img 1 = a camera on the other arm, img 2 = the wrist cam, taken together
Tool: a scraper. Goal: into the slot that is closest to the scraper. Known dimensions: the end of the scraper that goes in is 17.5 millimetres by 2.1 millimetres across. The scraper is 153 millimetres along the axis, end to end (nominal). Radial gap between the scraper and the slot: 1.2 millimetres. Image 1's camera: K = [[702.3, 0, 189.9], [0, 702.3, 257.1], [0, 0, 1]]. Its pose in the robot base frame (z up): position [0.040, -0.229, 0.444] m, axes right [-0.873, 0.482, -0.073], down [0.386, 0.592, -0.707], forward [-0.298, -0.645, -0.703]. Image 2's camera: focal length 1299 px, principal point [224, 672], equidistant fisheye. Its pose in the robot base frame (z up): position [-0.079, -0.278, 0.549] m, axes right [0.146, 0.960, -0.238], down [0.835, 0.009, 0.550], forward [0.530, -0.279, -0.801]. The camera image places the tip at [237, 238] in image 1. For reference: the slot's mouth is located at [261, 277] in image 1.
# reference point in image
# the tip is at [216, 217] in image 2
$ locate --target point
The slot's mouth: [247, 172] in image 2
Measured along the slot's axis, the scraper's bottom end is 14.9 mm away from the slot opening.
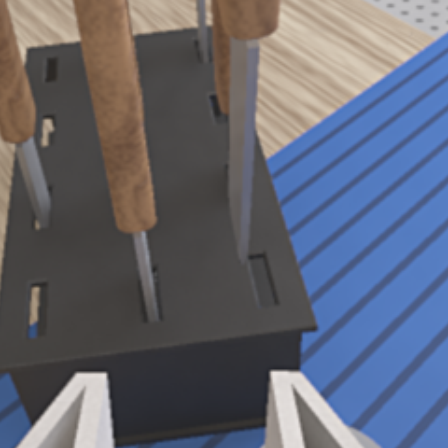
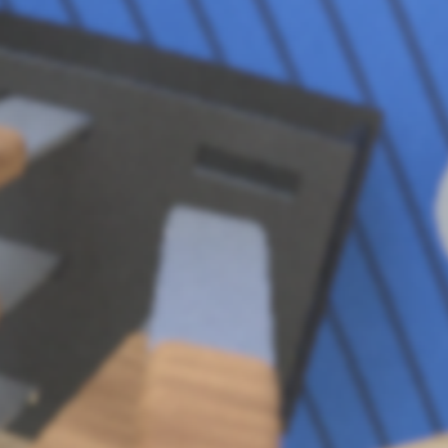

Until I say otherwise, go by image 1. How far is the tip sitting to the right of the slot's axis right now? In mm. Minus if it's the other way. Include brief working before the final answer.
Tip at [237, 238], slot at [261, 277]
Gap along the axis ≈ 14.9 mm
Pushed straight in, it lands at [238, 278]
Its miss has a component of 22.7 px to the left
Scale that way ≈ 3.64 px/mm
Offset = 22.7 / 3.64 = 6.2 mm
=> -6.2
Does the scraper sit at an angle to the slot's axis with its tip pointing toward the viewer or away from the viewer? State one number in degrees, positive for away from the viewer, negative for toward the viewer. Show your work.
Tip at [237, 238]
50 mm back along its center line: [242, 102]
If it were straight, that would be at [231, 67]
The difference has a component of 29.9 px toward the viewer
At about 2.59 px/mm, that's 29.9 / 2.59 = 11.5 mm
Its rear end leans asin(11.5 / 50) = 13° that way, so its tip points away from the viewer
=> 13
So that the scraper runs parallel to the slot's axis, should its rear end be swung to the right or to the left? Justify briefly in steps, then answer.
Tip at [237, 238]
50 mm back along its center line: [242, 102]
If it were straight, that would be at [231, 67]
The difference has a component of 10.5 px to the right
At about 4.87 px/mm, that's 10.5 / 4.87 = 2.2 mm
Its rear end leans asin(2.2 / 50) = 3° that way, so its tip points to the left
=> Left
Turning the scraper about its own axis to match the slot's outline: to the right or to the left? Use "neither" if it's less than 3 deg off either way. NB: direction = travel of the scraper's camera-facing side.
neither
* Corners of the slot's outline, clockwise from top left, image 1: [247, 253], [263, 251], [276, 303], [260, 305]
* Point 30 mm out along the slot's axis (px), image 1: [261, 193]
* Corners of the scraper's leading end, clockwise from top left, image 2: [176, 206], [258, 224], [256, 229], [175, 211]
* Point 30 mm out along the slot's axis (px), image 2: [208, 207]
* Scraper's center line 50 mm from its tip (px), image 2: [212, 315]
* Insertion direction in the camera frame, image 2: [0.24, -0.55, 0.80]
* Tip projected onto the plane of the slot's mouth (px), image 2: [235, 199]
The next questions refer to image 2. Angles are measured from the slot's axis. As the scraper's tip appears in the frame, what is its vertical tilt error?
Tip tilted up
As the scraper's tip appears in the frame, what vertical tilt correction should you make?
Tip tilted down
